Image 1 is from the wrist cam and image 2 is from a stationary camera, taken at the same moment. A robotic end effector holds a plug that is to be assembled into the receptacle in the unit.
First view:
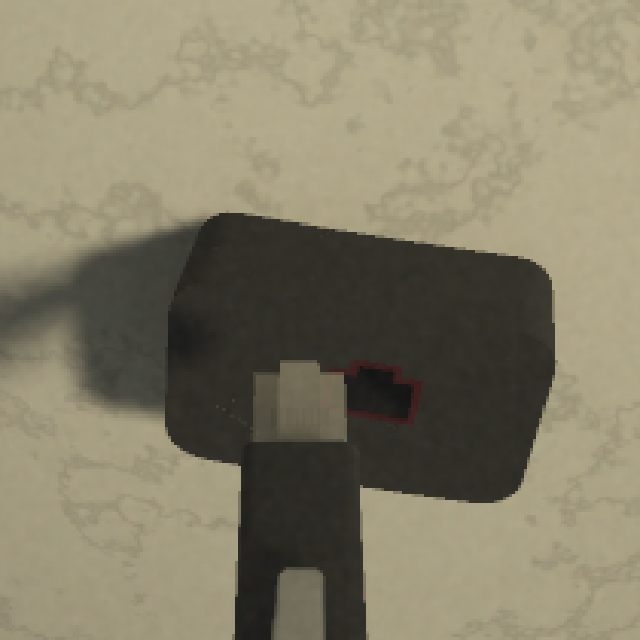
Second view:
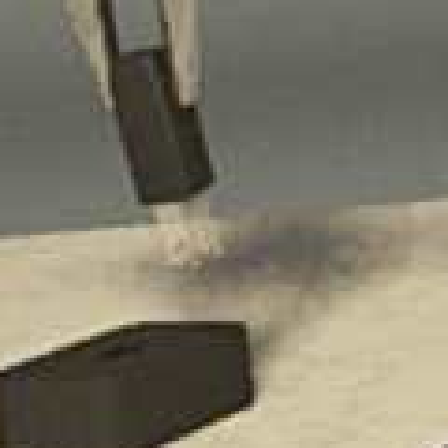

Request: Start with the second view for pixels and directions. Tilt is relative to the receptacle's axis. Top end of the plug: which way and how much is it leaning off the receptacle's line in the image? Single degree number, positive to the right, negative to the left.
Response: -8°
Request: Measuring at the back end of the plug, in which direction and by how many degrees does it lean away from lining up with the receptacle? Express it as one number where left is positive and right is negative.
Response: +8°
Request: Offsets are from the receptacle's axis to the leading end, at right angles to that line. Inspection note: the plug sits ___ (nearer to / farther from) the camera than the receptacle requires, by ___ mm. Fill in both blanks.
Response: Nearer to, 3.1 mm
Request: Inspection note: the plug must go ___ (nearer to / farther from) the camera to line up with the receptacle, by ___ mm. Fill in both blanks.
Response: Farther from, 3.1 mm
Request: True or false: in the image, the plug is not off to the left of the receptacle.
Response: True
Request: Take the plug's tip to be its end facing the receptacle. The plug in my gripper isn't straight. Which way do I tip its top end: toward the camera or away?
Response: Away from the camera.
